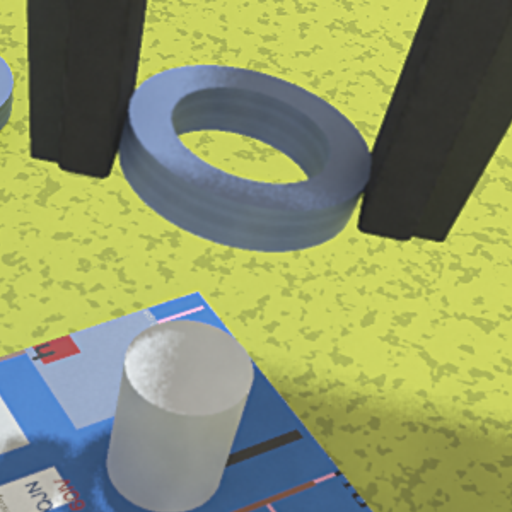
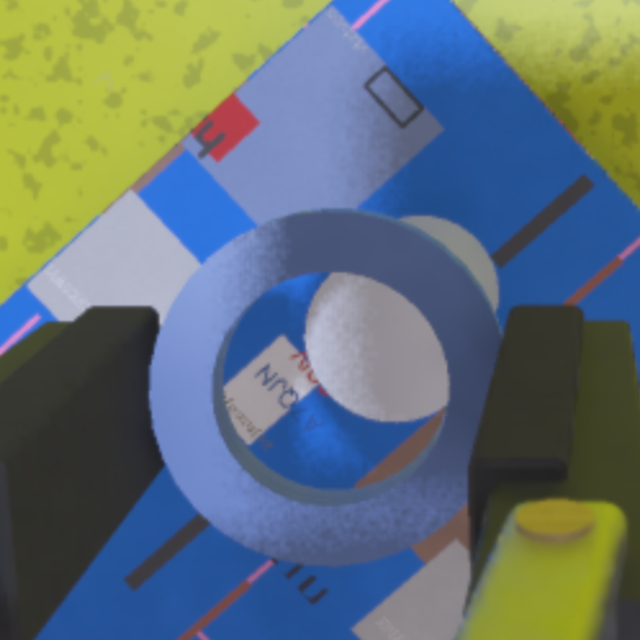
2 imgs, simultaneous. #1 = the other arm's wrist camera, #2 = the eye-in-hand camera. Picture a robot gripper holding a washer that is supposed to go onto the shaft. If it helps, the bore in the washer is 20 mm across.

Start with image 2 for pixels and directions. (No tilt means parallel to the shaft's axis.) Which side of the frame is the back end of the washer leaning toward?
Right
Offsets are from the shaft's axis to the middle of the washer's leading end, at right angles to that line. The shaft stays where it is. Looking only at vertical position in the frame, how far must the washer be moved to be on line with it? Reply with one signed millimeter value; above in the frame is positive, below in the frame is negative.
-4 mm
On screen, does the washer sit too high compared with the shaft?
Yes
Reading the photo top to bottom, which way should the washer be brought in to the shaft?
Toward the bottom
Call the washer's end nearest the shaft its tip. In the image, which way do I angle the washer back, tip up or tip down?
Tip up
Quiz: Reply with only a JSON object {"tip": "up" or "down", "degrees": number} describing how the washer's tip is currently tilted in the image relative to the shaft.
{"tip": "down", "degrees": 6}
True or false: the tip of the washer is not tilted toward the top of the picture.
True
